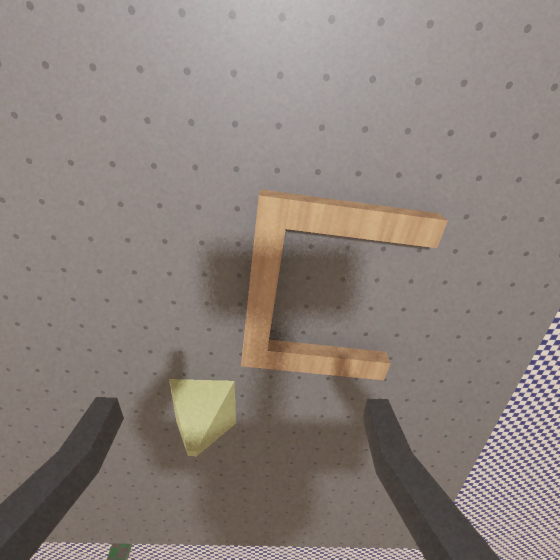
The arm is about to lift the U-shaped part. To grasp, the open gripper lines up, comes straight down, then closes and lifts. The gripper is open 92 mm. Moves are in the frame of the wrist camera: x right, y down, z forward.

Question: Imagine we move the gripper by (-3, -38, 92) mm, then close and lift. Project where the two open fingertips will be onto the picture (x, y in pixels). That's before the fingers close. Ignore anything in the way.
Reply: (182, 295) and (324, 296)

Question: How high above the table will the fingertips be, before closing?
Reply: 7 mm

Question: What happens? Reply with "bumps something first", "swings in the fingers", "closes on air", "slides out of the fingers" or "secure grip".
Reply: secure grip

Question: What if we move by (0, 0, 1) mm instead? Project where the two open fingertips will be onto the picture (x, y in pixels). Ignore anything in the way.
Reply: (122, 407) and (364, 408)

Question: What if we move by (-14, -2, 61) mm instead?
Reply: (146, 363) and (312, 364)

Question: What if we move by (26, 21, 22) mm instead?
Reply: (201, 437) and (410, 439)

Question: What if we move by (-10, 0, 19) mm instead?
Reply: (117, 390) and (329, 392)

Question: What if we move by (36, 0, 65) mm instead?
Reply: (238, 365) and (400, 366)

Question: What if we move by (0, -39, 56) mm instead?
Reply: (168, 296) and (339, 298)

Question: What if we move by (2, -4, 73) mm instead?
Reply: (181, 354) and (336, 355)

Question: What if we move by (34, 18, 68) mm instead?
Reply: (234, 395) and (394, 396)
